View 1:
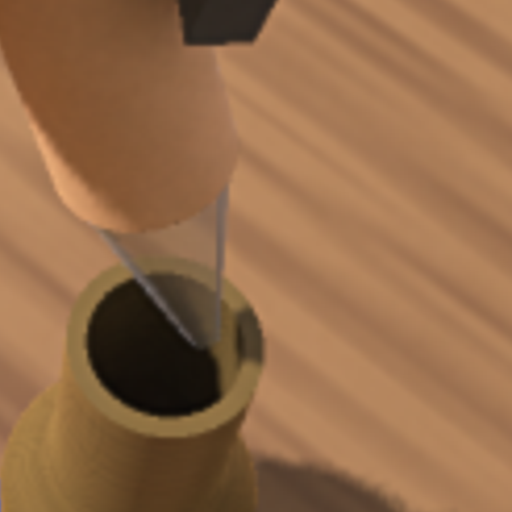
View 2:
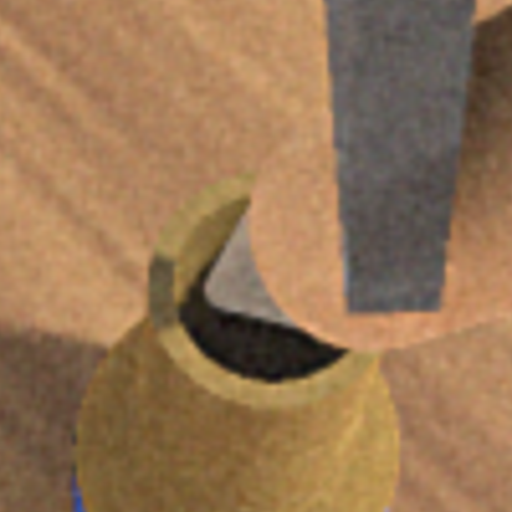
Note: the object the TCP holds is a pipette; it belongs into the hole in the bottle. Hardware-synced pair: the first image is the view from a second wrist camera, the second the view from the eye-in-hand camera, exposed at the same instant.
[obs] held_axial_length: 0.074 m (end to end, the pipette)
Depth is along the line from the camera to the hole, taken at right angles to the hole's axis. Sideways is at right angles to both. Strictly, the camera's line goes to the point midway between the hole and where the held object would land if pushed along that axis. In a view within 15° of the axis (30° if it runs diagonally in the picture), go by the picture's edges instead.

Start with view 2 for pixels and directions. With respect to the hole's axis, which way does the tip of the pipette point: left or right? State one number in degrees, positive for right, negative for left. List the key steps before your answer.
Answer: Tip at (223, 289)
30 mm back along its center line: (405, 211)
If it were straight, that would be at (255, 98)
The difference has a component of 168.7 px right
At about 19.83 px/mm, that's 168.7 / 19.83 = 8.5 mm
Its top leans asin(8.5 / 30) = 16° that way, so its tip points left
Answer: -16
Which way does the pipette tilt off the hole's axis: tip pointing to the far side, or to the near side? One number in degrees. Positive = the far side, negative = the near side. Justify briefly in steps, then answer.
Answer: Tip at (223, 289)
30 mm back along its center line: (405, 211)
If it were straight, that would be at (255, 98)
The difference has a component of 71.0 px to the near side
At about 18.34 px/mm, that's 71.0 / 18.34 = 3.9 mm
Its top leans asin(3.9 / 30) = 7° that way, so its tip points to the far side
Answer: 7
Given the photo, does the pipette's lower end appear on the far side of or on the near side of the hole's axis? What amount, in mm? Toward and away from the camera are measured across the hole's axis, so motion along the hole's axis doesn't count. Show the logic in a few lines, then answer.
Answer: View 2: tip at (223, 289), hole at (272, 287)
View 1: tip at (204, 335), hole at (164, 343)
Let g be the gap along the axis, d the offset away from view 2's camera, and s the offset to the right in view 2
s ≈ -2.9 mm
In view 2 it looks -0.8 mm out along the axis: 0.33 g + 0.94 d + 0.03 s = -0.8
In view 1 it looks 1.4 mm out along the axis: 0.38 g - 0.91 d - 0.14 s = 1.4
Solving: g = 0.4 mm, d = -0.9 mm
Answer: Near side, 0.9 mm
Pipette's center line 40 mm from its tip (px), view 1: (96, 12)
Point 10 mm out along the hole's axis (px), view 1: (177, 293)
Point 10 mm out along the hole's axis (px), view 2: (285, 231)
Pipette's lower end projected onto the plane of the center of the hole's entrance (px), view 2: (223, 292)
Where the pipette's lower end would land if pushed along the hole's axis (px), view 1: (203, 338)
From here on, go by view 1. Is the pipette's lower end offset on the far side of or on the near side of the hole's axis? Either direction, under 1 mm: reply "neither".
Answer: Far side
